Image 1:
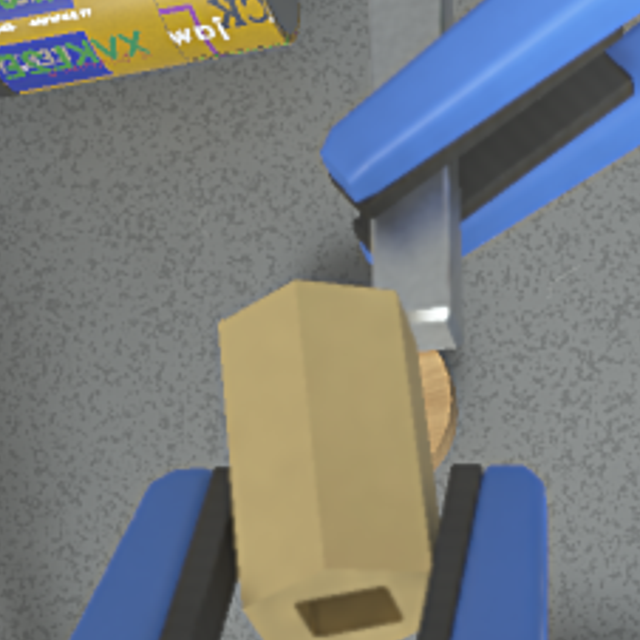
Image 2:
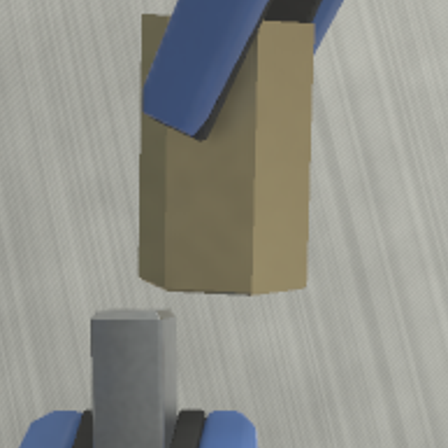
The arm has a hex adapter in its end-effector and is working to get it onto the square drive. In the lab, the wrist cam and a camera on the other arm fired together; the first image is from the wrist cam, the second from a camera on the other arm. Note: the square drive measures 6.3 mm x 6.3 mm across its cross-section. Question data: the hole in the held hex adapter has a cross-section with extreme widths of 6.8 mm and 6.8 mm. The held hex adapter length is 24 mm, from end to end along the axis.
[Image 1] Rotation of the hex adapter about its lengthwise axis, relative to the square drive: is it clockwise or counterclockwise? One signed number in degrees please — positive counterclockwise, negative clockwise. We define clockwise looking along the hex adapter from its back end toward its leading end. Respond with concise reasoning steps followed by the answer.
Across its leading end, its midline runs from (231, 346) to (406, 314)
Matched to the square drive, that would run from (231, 346) to (406, 314)
So it's rolled about 0°
So: 0
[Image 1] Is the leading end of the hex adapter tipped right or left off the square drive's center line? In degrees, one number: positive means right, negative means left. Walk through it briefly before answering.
Leading end at (319, 330)
20 mm back along its center line: (344, 562)
If it were straight, that would be at (320, 572)
The difference has a component of 24.7 px right
At about 14.03 px/mm, that's 24.7 / 14.03 = 1.8 mm
Its back end leans asin(1.8 / 20) = 5° that way, so its leading end points left
So: -5
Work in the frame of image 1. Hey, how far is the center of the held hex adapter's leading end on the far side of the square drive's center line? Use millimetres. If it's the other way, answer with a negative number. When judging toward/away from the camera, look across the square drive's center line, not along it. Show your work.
Image 1: leading end at (319, 330), square drive at (419, 337)
Image 2: leading end at (222, 284), square drive at (134, 310)
Let g be the gap along the axis, d the offset away from image 1's camera, and s the offset to the right in image 1
s ≈ -7.7 mm
In image 1 it looks -0.6 mm out along the axis: 0.89 g + 0.46 d + 0.01 s = -0.6
In image 2 it looks 8.0 mm across the axis (right is positive): -0.91 d - 0.42 s = 8.0
Solving: g = 2.1 mm, d = -5.2 mm
So: -5.2
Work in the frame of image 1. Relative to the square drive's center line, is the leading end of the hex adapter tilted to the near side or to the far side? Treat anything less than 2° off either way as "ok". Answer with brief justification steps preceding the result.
Leading end at (319, 330)
20 mm back along its center line: (344, 562)
If it were straight, that would be at (320, 572)
The difference has a component of 7.5 px to the near side
At about 5.06 px/mm, that's 7.5 / 5.06 = 1.5 mm
Its back end leans asin(1.5 / 20) = 4° that way, so its leading end points to the far side
So: far side
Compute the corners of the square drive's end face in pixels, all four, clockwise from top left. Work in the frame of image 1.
(379, 325), (446, 318), (458, 348), (393, 354)
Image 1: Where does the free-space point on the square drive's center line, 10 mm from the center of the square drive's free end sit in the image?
(422, 450)
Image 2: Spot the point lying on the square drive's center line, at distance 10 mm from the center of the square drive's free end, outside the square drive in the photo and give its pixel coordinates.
(131, 196)
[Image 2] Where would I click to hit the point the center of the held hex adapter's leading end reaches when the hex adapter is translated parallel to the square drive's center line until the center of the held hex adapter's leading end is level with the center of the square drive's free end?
(222, 307)
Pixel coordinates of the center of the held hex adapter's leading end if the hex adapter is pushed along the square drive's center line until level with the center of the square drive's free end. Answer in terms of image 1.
(319, 305)
